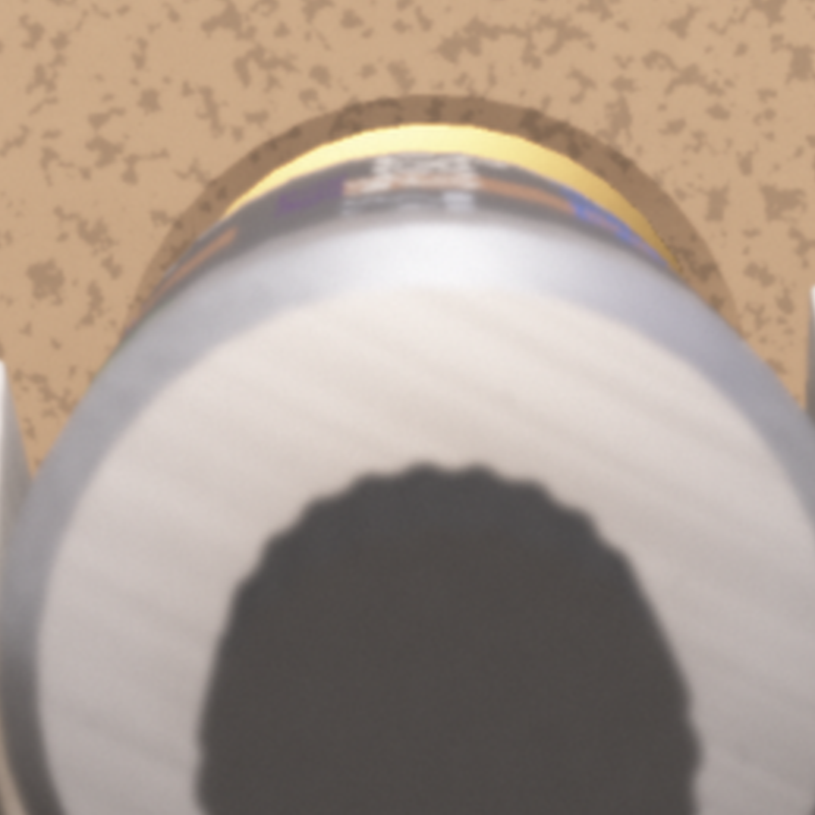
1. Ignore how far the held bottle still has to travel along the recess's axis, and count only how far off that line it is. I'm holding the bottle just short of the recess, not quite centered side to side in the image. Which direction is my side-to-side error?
Leftward.
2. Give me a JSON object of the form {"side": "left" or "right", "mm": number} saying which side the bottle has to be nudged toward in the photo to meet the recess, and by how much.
{"side": "right", "mm": 1}
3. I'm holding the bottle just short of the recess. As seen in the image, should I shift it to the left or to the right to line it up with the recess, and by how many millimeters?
To the right, 1 mm
